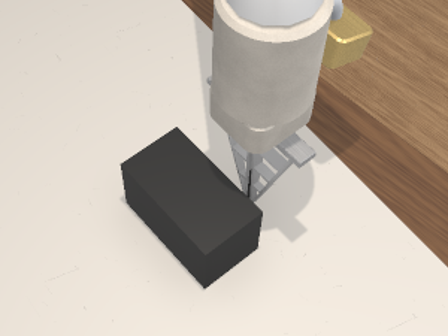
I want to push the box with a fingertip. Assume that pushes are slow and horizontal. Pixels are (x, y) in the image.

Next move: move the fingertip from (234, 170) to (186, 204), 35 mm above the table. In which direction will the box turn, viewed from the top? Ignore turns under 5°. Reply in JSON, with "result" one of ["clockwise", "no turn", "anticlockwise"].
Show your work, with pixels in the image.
In the image, it goes mostly left.
The center of mass is at (190, 207). Projected to the push's height, it's at (190, 201).
The push's line passes through the center of mass.
Pushing left, through the center of mass, slides it with almost no turn.
Answer: {"result": "no turn"}
